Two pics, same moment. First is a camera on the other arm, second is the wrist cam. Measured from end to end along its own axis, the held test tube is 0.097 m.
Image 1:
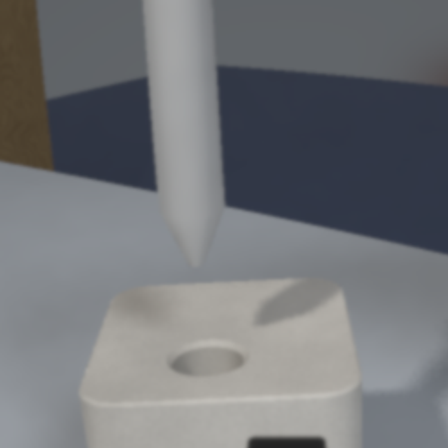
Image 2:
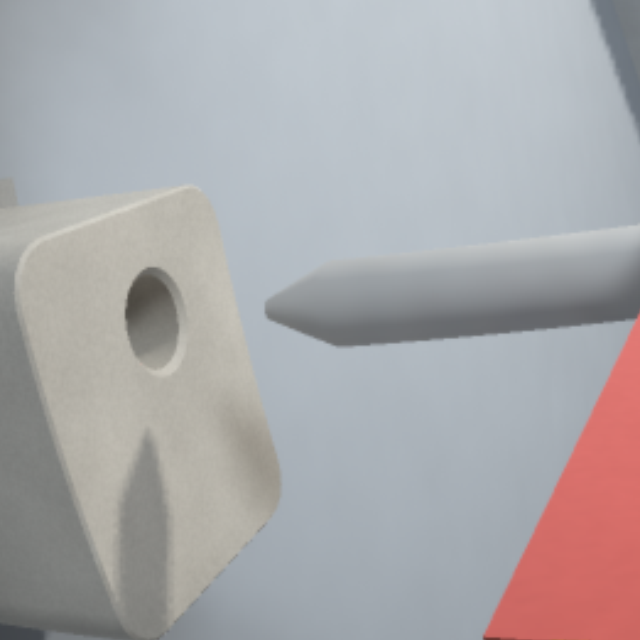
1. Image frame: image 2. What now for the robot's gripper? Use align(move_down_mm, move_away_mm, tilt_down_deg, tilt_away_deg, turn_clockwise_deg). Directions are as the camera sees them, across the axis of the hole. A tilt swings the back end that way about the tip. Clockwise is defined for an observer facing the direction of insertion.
align(0.8, -0.6, 0, 0, 0)
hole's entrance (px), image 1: (207, 357)
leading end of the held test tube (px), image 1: (196, 263)
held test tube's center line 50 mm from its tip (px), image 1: (179, 36)
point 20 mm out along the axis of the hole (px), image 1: (201, 276)
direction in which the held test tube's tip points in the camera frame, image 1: [0.04, 0.91, 0.41]
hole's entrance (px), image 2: (157, 321)
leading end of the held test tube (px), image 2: (269, 309)
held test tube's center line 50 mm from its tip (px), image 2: (555, 281)
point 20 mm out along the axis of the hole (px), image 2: (252, 315)
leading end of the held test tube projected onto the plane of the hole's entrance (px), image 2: (159, 317)
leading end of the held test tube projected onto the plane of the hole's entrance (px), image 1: (204, 358)
